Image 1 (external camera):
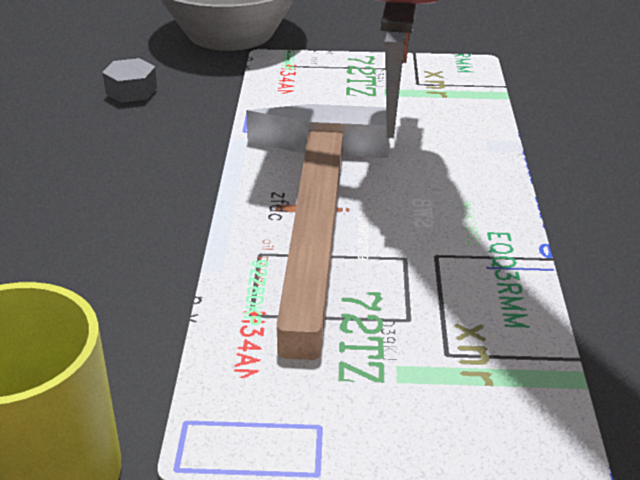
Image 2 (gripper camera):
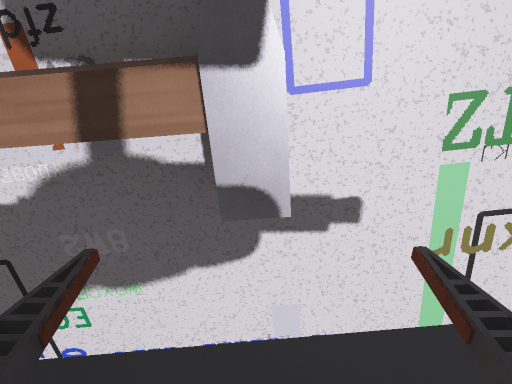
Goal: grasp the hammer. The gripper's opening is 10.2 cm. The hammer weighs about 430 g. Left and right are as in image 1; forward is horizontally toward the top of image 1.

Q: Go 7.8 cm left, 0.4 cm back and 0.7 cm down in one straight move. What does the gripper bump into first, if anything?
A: Nothing
